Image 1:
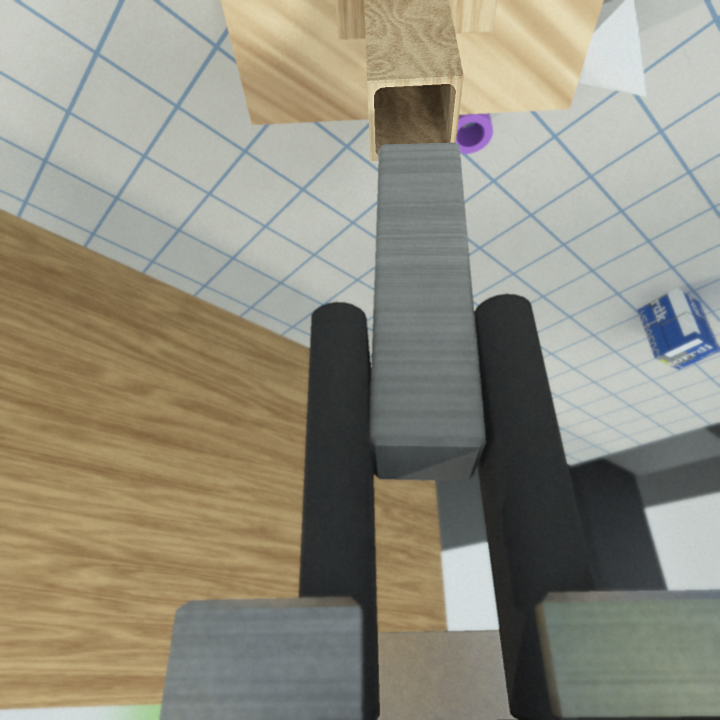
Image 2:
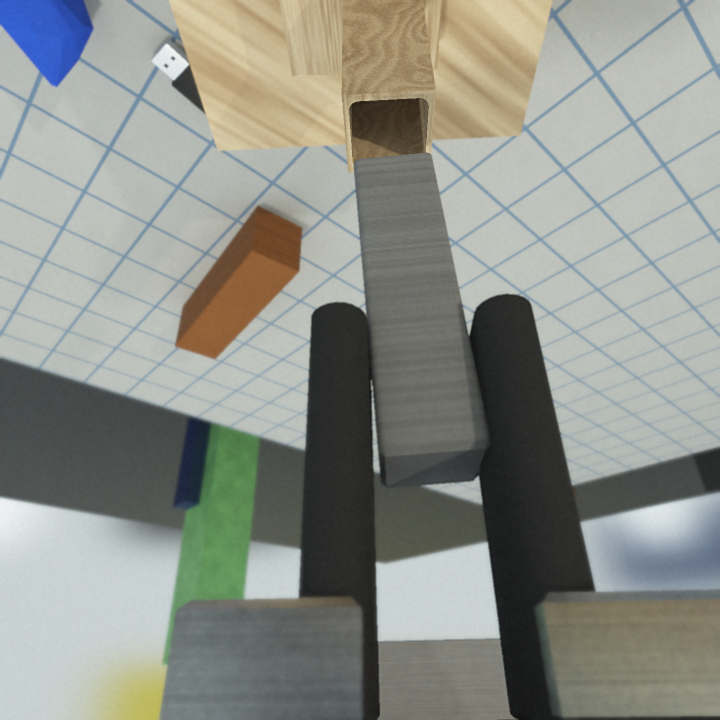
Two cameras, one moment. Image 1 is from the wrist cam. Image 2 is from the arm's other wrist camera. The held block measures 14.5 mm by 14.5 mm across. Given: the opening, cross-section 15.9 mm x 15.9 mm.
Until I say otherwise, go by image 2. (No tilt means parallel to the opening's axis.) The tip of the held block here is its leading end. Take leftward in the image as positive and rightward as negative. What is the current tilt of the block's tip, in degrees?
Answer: 3.0°
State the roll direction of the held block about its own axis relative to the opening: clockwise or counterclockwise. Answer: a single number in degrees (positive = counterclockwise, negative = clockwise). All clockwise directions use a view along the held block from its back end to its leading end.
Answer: 0.8
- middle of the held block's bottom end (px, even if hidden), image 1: (418, 173)
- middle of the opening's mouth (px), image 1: (413, 123)
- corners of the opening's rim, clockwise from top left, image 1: (373, 87), (456, 83), (449, 154), (375, 157)
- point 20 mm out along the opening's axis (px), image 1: (420, 190)
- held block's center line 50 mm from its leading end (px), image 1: (423, 412)
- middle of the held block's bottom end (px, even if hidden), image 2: (392, 184)
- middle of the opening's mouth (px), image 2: (388, 135)
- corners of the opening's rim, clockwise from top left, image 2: (348, 101), (429, 97), (424, 165), (353, 168)
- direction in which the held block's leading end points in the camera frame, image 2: [-0.06, -0.85, 0.52]
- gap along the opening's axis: 15.3 mm
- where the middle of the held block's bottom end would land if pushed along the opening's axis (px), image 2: (389, 134)
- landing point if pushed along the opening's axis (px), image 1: (412, 123)
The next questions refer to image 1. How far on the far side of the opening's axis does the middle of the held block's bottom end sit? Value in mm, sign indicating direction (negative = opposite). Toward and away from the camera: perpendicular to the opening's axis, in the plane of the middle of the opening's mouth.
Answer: 0.1
